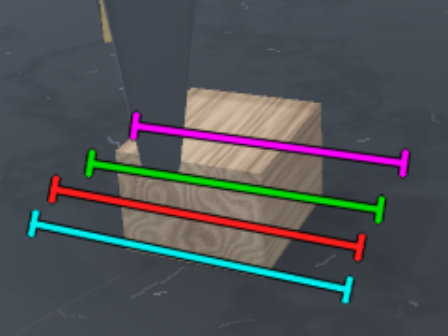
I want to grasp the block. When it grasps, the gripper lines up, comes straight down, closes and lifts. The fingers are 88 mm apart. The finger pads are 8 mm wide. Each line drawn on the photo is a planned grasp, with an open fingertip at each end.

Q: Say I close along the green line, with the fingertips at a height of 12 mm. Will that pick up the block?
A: Yes.
